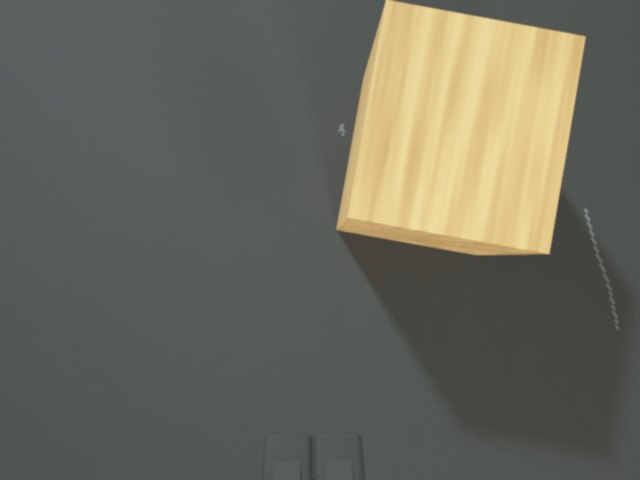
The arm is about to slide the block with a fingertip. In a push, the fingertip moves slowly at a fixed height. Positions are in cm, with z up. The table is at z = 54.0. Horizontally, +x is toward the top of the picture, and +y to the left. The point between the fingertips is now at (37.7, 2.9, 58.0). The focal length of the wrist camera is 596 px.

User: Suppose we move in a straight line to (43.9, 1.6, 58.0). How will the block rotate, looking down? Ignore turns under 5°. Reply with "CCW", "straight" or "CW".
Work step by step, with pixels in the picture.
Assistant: The push goes from (312, 449) to (372, 156).
In the picture, it goes mostly up.
The center of mass is at (439, 150). Projected to the push's height, it's at (453, 138).
The push's line passes left of the center of mass.
Pushing up, left of the center of mass, turns it clockwise.
Answer: CW

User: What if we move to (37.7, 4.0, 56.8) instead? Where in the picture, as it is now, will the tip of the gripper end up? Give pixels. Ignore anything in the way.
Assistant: (269, 432)

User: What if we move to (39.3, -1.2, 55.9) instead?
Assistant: (479, 356)
